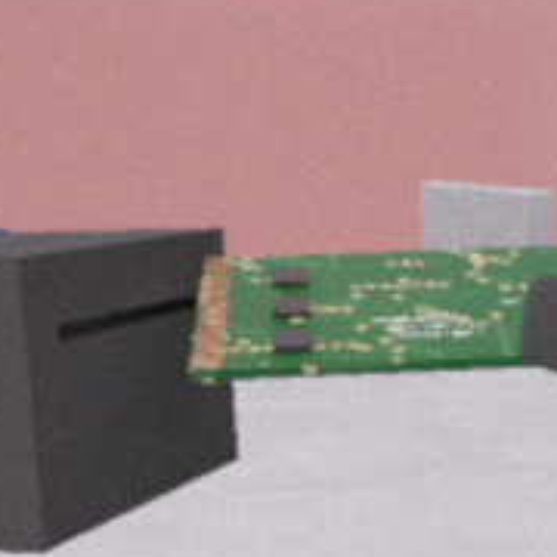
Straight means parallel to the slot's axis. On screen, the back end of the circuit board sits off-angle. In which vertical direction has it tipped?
Up
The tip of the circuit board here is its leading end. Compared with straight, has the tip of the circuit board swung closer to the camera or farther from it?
closer
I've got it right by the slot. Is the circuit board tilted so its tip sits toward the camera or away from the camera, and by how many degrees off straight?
Tip toward the camera, 19°
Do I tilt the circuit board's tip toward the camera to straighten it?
No.
